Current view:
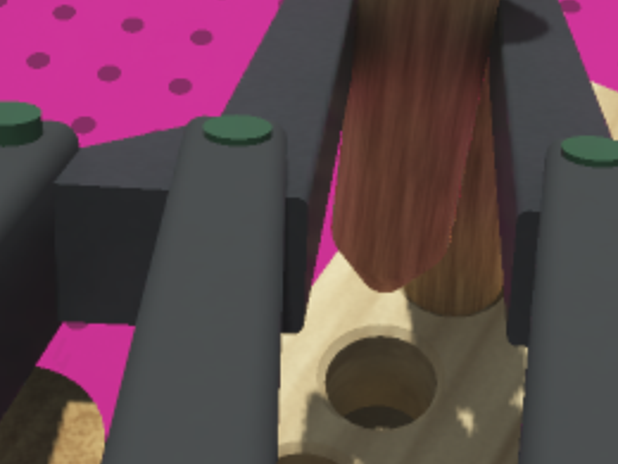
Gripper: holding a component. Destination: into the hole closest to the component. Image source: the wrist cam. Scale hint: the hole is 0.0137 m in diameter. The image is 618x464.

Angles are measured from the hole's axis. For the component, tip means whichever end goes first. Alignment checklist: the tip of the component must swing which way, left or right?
right

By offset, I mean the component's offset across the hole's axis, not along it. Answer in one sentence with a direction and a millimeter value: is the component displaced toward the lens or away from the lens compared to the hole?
It is displaced 2.3 mm away from the lens.
